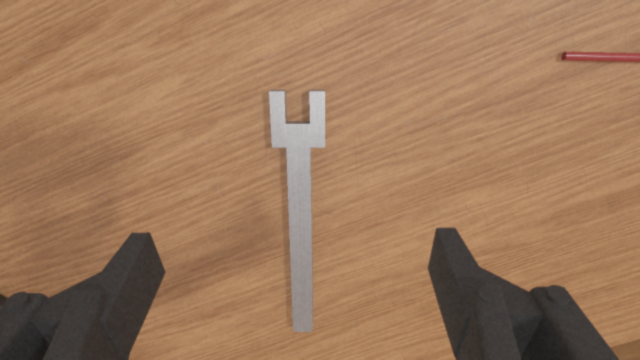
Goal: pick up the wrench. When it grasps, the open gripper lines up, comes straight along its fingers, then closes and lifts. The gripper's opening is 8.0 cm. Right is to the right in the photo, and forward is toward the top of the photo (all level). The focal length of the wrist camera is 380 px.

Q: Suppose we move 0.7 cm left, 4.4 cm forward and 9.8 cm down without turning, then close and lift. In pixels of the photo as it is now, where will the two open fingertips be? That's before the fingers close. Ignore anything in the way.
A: (211, 70) and (373, 66)

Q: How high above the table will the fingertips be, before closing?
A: 1.3 cm

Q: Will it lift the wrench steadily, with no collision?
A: No

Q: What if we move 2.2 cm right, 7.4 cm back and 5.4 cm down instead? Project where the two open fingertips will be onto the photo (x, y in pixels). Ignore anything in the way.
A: (269, 325) and (431, 323)

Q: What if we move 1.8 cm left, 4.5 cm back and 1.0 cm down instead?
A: (138, 346) and (360, 344)
